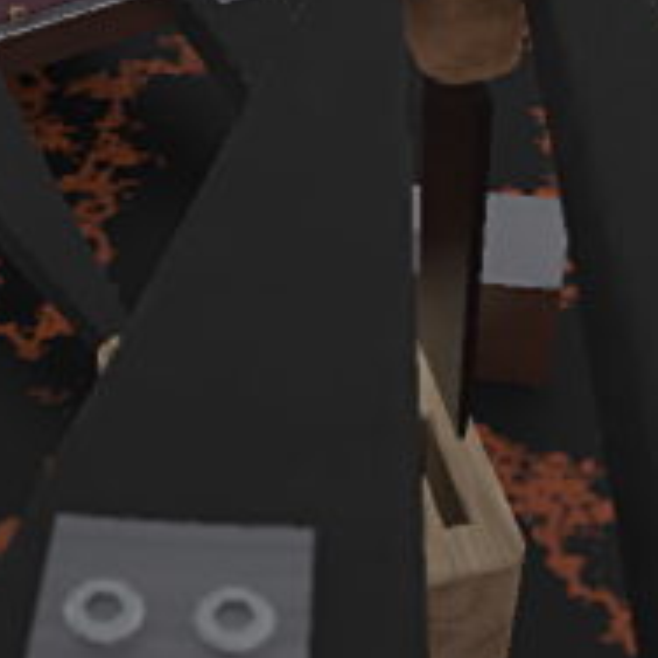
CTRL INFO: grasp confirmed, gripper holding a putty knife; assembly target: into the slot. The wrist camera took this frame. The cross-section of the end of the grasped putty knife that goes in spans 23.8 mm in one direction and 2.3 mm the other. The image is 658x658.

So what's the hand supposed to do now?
It's lined up and straight, so slide it straight in.
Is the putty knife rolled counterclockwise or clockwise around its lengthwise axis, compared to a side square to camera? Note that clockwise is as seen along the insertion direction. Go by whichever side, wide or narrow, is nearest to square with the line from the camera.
counterclockwise
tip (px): (441, 390)
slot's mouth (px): (436, 469)
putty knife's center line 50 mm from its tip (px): (452, 173)
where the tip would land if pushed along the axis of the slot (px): (436, 471)
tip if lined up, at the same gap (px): (440, 388)
